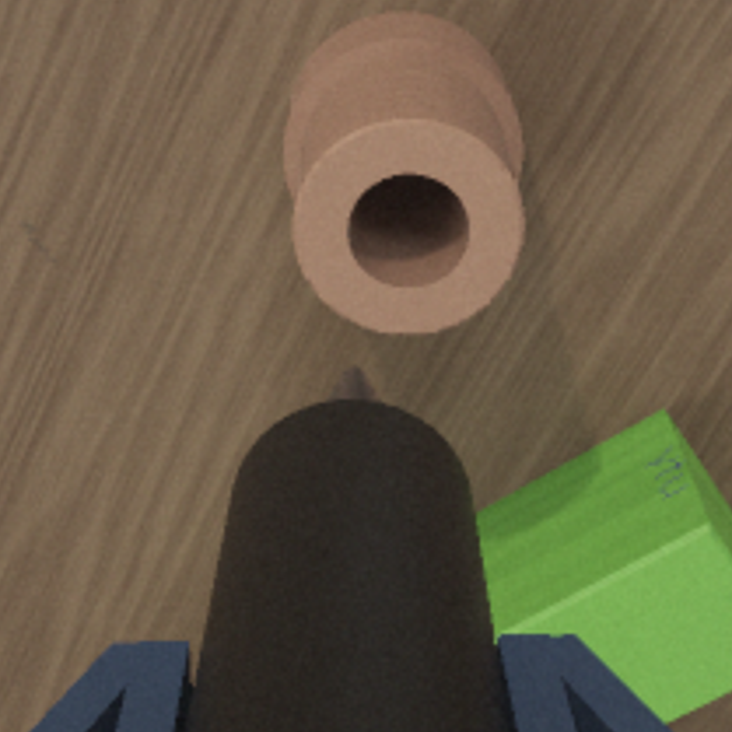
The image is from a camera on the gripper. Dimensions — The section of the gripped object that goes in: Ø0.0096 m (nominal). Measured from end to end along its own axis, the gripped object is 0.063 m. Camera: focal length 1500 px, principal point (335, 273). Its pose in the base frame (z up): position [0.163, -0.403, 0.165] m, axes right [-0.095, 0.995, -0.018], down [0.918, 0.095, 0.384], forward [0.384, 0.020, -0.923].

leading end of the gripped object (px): (353, 378)
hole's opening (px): (408, 231)
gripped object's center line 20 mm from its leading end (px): (351, 494)
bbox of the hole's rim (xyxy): [347, 174, 469, 287]
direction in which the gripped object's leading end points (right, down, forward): [0.02, -0.29, 0.96]
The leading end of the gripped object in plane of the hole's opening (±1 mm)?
no
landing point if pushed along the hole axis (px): (356, 235)
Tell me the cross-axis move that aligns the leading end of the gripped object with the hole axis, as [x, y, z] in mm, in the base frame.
[-0.9, 4.8, 0.0]
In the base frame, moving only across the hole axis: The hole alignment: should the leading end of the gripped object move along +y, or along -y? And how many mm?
5 mm +y
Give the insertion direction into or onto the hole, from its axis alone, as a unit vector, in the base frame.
[0.00, 0.00, -1.00]
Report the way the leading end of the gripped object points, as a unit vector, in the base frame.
[0.10, 0.01, -1.00]
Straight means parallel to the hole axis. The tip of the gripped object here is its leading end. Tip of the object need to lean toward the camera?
Yes
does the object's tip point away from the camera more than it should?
yes
